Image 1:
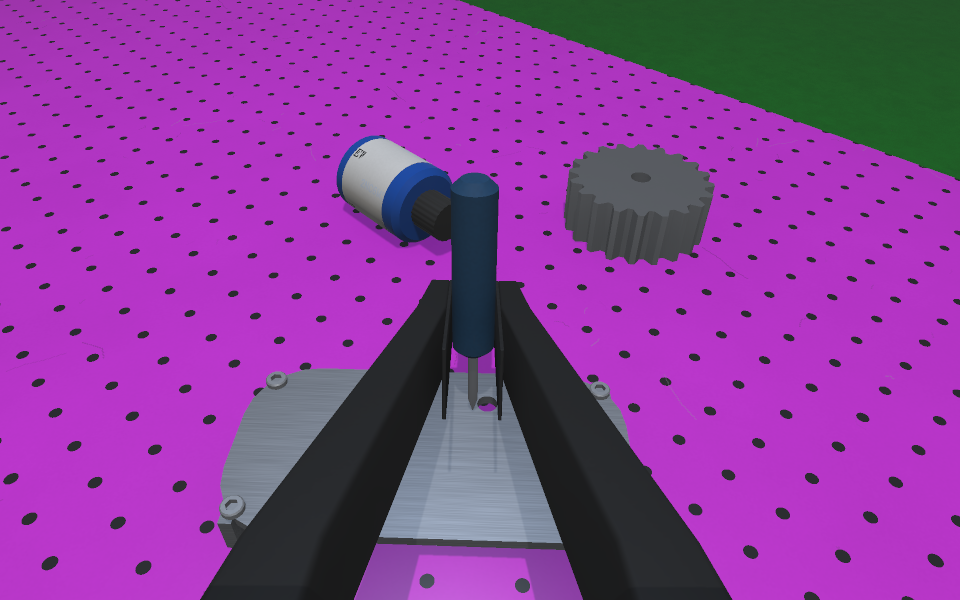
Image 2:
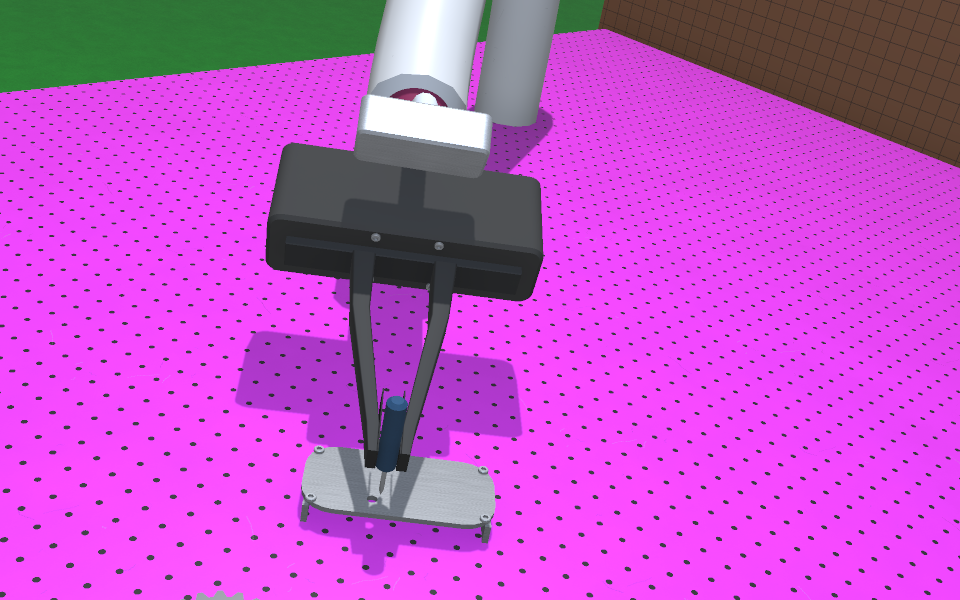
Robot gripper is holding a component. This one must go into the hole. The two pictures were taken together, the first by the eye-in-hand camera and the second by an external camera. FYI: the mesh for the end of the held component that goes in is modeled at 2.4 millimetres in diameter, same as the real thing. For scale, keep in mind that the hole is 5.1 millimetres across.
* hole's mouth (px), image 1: [487, 403]
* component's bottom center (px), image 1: [472, 409]
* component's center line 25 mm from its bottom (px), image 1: [473, 327]
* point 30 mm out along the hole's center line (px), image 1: [490, 315]
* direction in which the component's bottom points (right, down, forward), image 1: [-0.01, 0.84, 0.54]
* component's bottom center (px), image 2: [380, 494]
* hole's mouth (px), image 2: [372, 499]
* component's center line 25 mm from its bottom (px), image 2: [387, 457]
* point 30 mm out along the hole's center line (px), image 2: [380, 449]
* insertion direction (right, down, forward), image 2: [-0.17, 0.87, 0.47]
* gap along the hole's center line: 1 mm
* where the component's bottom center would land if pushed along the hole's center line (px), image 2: [380, 496]
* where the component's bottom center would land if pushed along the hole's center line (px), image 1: [472, 412]

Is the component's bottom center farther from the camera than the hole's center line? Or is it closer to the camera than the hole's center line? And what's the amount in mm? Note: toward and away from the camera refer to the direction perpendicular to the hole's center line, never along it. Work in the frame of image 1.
3 mm closer

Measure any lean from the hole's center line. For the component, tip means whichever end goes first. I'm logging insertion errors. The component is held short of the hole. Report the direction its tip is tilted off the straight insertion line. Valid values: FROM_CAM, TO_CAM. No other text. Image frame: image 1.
TO_CAM

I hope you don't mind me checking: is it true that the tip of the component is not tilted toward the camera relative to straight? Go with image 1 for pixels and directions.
No

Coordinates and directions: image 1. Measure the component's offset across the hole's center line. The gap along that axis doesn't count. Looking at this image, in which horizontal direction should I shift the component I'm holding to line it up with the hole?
To the right.

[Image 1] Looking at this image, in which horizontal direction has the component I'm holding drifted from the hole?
To the left.

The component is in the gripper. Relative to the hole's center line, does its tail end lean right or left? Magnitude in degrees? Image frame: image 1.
0°

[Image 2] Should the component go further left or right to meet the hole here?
left

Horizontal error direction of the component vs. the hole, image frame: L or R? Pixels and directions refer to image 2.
R
